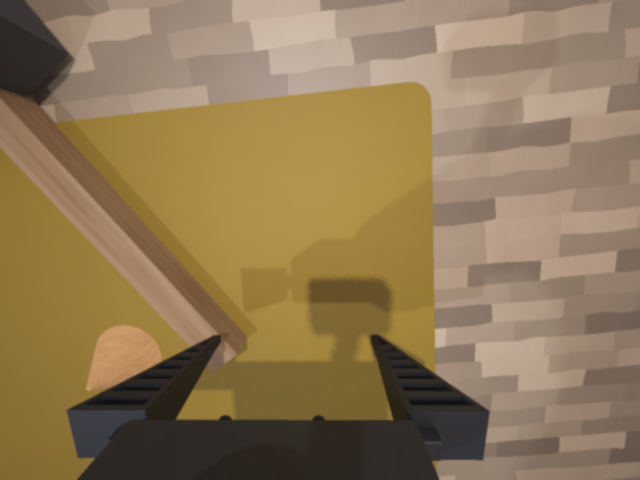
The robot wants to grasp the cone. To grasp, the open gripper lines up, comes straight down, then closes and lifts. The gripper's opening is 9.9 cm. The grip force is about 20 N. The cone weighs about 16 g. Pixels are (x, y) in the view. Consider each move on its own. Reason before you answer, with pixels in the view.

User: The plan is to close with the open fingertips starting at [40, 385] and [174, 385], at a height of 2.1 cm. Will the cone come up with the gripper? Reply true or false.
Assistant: Way in: clear.
The fingers overlap it by 0.5 cm from their tips.
They meet a corner or a slope.
That's too steep for friction to hold.
Answer: false

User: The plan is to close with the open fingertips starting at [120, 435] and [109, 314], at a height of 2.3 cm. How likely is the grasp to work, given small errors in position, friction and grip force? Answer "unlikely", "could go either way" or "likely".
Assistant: Way in: clear.
The fingers overlap it by 0.4 cm from their tips.
They meet a corner or a slope.
That's too steep for friction to hold.
Answer: unlikely
